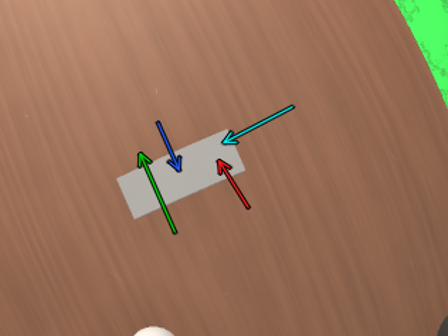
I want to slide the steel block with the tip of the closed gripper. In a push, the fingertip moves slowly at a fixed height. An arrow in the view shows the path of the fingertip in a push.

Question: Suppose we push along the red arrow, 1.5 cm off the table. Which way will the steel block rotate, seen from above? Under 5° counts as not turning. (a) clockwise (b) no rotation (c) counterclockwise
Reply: c
